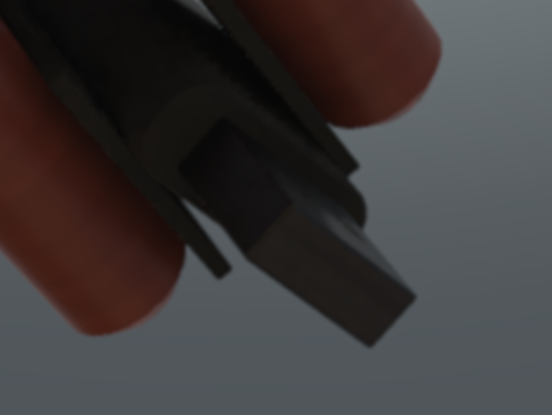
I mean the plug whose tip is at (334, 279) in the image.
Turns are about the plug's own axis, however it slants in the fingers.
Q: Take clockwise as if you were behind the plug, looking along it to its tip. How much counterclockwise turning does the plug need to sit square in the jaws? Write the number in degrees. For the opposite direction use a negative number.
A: 11
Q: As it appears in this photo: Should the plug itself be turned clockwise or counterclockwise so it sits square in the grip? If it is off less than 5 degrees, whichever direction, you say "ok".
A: Clockwise
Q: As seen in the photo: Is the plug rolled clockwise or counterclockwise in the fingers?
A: Counterclockwise
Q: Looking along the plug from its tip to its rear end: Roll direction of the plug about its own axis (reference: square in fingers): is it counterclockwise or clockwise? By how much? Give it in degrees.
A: Counterclockwise, 11 degrees
